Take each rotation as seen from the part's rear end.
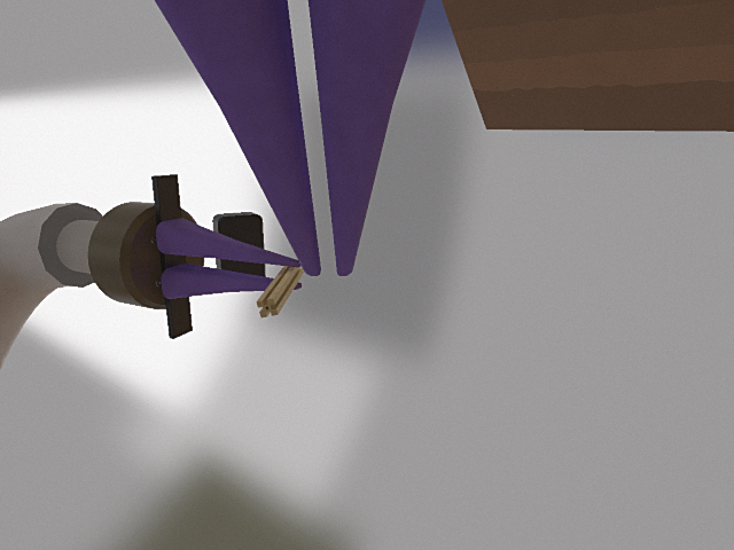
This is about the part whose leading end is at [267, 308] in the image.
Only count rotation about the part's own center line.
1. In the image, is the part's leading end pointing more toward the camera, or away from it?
Toward
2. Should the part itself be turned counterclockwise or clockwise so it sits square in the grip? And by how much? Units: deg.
Counterclockwise, 12°
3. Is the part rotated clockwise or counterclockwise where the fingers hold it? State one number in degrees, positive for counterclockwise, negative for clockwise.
-12
